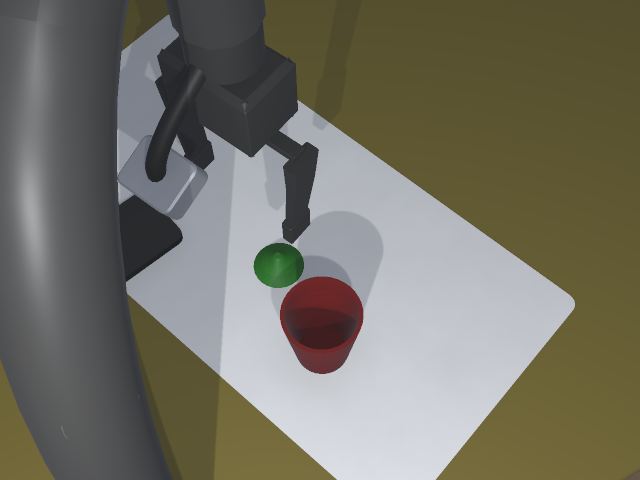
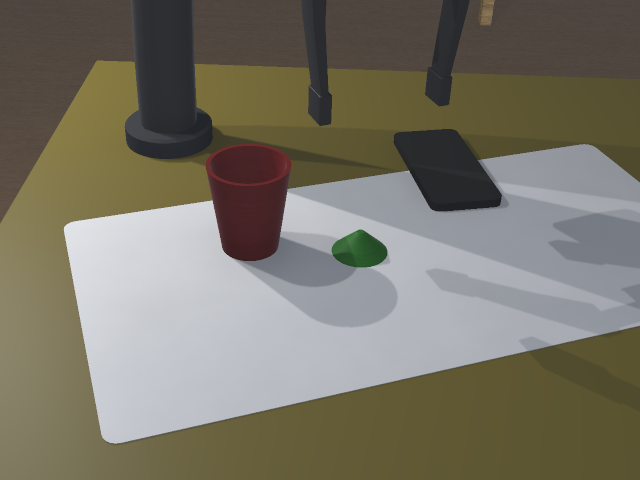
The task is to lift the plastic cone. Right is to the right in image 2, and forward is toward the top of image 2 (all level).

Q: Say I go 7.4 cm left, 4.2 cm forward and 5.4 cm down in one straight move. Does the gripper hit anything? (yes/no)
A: yes
